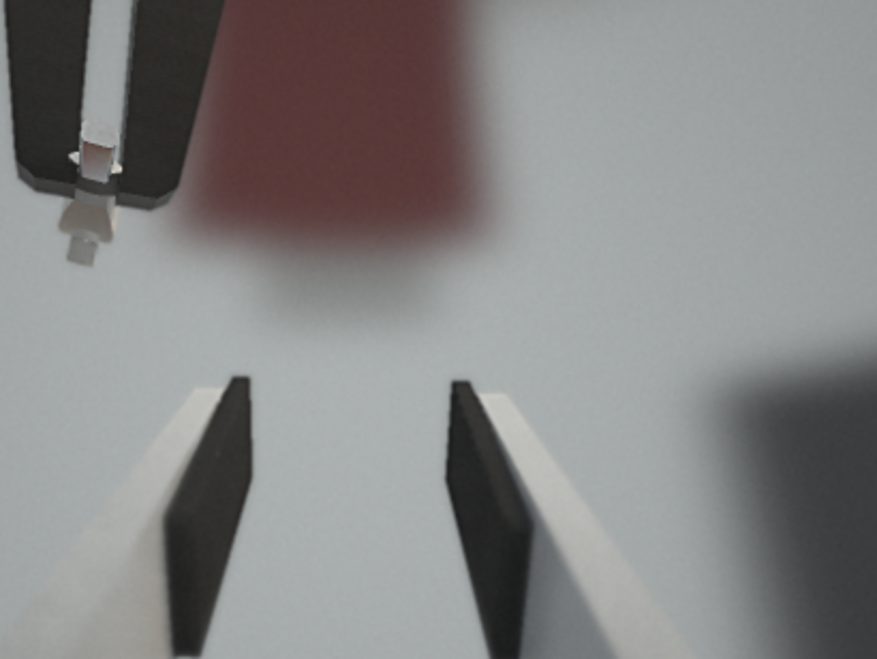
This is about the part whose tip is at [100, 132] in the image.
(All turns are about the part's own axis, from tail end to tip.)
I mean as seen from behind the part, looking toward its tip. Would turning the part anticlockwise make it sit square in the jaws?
no
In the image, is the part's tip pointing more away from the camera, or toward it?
toward
